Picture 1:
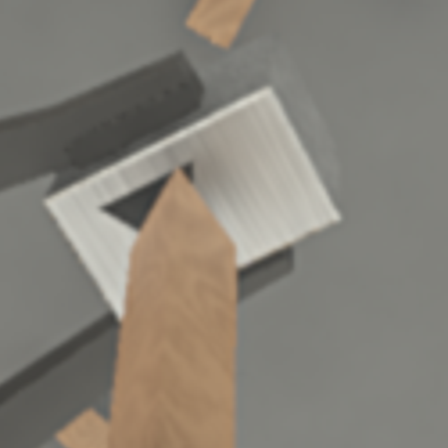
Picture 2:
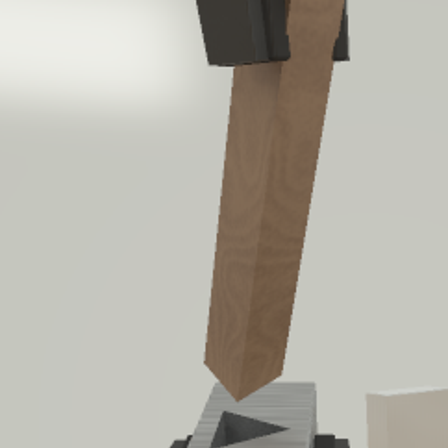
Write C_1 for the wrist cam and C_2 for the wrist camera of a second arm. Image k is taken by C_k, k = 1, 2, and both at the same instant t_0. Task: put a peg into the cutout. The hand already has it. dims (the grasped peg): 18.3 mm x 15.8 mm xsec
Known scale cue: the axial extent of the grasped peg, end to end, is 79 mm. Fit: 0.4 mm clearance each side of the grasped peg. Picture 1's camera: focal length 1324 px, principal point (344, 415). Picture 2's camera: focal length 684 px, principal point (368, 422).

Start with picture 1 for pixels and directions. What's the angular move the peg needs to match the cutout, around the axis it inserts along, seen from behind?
33 degrees clockwise
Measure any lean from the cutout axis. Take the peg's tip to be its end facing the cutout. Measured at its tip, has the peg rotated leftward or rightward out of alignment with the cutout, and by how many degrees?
Leftward, 5°
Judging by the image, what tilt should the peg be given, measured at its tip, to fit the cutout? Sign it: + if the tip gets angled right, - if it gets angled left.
5°
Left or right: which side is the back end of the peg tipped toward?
Right
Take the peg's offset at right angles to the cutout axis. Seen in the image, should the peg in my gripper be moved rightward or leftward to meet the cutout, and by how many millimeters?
Leftward, 3.8 mm
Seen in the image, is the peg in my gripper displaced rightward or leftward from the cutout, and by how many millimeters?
Rightward, 3.8 mm
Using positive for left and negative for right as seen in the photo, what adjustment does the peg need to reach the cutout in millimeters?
+3.8 mm
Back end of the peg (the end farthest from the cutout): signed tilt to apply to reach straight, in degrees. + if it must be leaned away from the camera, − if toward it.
-11°
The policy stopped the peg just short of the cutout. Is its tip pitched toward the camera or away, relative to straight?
Its tip is pitched toward the camera.
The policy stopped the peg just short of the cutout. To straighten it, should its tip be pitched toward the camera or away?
Its tip should be pitched away from the camera.
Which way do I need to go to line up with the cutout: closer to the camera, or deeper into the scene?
Deeper into the scene.
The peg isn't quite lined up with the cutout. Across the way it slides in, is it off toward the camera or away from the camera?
toward
